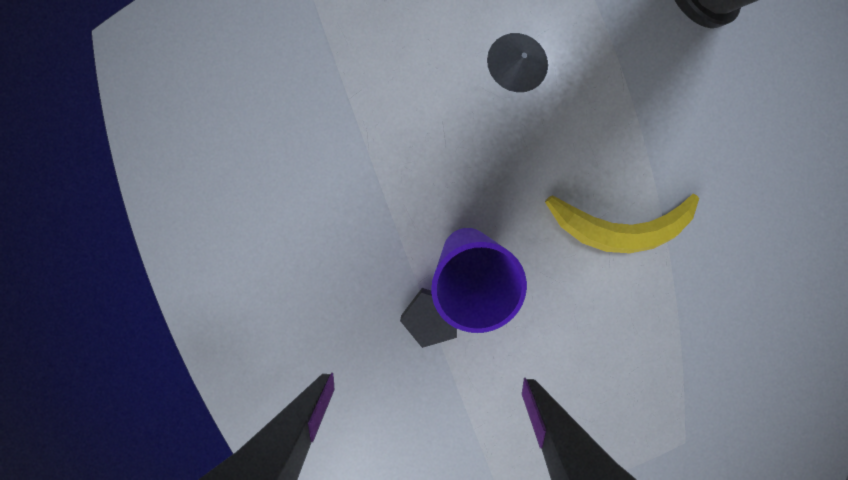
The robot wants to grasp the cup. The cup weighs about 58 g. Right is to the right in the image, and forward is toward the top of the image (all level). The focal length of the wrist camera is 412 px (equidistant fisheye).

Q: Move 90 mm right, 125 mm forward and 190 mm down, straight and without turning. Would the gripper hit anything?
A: No

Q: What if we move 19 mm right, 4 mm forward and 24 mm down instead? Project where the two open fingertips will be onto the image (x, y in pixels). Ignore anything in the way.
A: (383, 349) and (551, 350)

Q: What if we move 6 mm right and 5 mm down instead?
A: (348, 376) and (532, 379)
